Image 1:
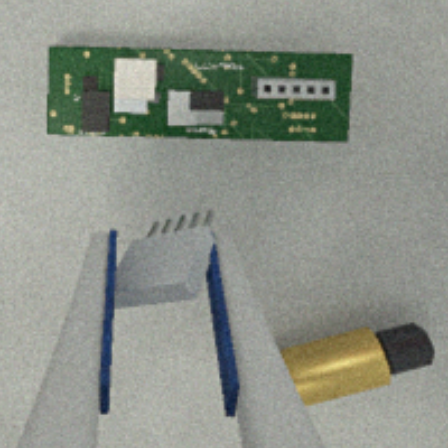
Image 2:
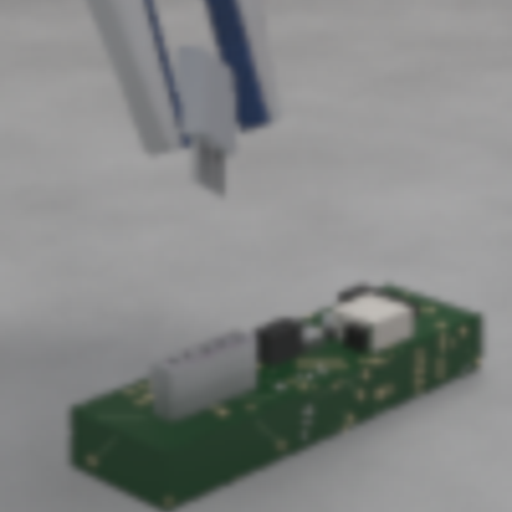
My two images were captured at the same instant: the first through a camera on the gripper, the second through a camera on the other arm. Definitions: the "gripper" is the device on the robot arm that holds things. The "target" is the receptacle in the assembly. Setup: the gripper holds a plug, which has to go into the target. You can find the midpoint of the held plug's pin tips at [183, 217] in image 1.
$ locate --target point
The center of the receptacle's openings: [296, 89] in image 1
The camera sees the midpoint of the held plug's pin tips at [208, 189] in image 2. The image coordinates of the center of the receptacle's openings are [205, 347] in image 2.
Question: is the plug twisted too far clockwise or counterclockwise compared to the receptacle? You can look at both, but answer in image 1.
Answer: counterclockwise
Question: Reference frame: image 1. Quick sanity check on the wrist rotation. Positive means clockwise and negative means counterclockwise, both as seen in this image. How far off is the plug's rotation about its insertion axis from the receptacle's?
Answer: -26°
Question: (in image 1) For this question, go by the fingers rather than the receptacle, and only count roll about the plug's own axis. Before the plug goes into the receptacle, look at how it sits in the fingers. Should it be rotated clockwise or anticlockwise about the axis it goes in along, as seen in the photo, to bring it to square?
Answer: It should be rotated clockwise.
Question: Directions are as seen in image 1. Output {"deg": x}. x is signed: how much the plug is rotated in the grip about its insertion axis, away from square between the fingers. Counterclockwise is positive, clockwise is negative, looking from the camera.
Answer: {"deg": 31}
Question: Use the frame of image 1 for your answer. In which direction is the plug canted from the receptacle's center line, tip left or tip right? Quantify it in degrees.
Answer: Right, 21 deg
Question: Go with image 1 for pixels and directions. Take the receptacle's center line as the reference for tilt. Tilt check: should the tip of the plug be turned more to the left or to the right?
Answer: left
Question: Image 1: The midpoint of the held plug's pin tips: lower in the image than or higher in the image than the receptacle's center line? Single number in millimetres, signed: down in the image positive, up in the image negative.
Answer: 27.1
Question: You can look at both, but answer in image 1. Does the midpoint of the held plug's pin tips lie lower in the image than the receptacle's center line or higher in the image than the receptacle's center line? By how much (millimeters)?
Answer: Lower, 27.1 mm
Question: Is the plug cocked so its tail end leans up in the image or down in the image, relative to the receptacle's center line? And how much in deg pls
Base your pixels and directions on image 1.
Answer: Down, 21 deg
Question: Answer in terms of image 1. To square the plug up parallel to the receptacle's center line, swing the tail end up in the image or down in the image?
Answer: Up
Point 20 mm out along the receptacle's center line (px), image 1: [323, 98]
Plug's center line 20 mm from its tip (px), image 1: [155, 280]
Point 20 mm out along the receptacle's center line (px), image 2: [204, 229]
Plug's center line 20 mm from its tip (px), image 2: [207, 81]
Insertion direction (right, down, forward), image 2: [-0.01, 0.97, 0.25]
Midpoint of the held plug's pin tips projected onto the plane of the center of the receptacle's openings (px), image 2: [209, 264]
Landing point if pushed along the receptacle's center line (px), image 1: [178, 199]
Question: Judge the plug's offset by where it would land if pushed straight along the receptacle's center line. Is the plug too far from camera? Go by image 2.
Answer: Yes
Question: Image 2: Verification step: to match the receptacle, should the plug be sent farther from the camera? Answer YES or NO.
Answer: NO
